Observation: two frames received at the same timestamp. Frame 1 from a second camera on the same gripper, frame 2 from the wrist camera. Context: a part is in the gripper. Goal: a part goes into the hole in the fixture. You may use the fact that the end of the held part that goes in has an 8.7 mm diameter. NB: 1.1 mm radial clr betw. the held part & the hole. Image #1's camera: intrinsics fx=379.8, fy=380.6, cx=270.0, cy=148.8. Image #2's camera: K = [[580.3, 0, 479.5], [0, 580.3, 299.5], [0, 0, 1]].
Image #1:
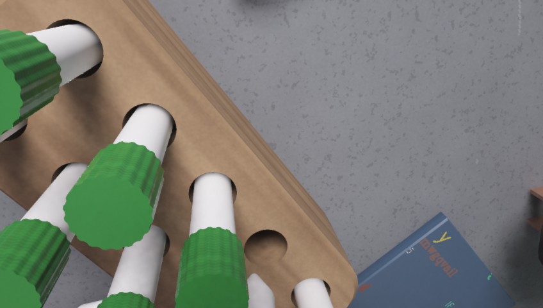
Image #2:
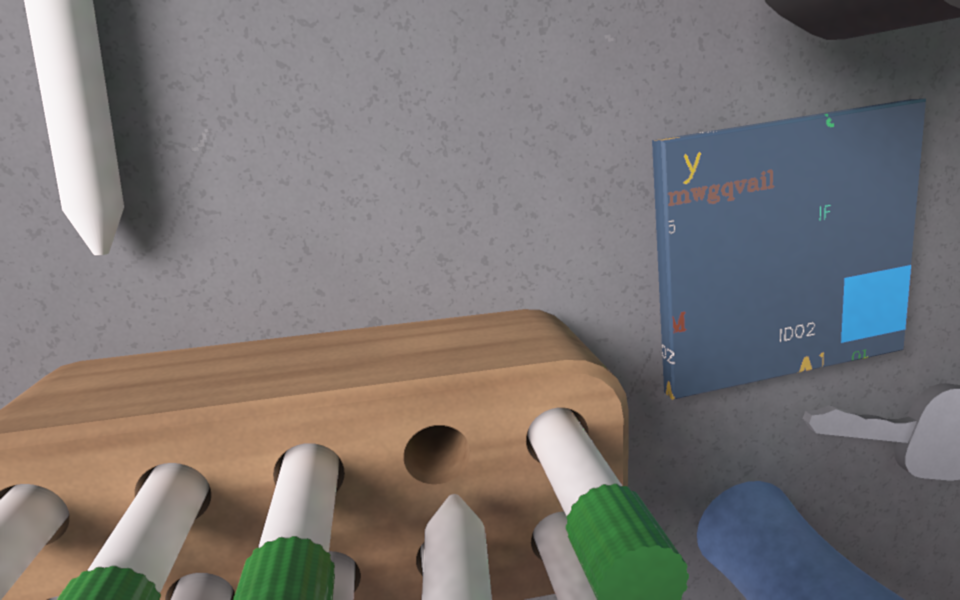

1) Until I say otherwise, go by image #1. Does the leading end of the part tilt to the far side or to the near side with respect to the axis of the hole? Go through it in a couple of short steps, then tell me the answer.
If it were straight, the part would be seen about 41° from end-on
It's seen about 36° from end-on
Its tail end leans 41 - 36 = 5° to the near side, so its leading end points to the far side
Answer: Far side
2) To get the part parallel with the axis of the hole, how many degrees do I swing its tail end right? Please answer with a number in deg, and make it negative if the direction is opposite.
4
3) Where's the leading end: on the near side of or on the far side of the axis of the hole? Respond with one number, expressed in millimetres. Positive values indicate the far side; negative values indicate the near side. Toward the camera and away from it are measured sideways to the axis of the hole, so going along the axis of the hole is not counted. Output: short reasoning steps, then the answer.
Image #1: leading end at (254, 277), hole at (265, 248)
Image #2: leading end at (454, 500), hole at (437, 455)
Let g be the gap along the axis, d the offset away from image #1's camera, and s the offset to the right in image #1
s ≈ -4.0 mm
In image #1 it looks 6.1 mm out along the axis: 0.61 g + 0.79 d + 0.03 s = 6.1
In image #2 it looks 1.4 mm across the axis (right is positive): 0.84 d + 0.55 s = 1.4
Solving: g = 4.6 mm, d = 4.3 mm
Answer: 4.3
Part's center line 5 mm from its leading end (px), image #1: (254, 291)
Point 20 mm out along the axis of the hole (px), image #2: (451, 537)
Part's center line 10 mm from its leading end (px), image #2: (455, 544)
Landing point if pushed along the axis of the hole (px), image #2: (450, 483)
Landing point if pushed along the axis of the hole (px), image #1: (252, 265)
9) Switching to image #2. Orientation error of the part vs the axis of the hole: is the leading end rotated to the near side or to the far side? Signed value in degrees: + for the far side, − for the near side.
0
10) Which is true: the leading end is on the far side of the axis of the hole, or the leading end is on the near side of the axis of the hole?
Far side
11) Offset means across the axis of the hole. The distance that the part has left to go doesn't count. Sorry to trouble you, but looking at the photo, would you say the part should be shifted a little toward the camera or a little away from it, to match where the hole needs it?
toward
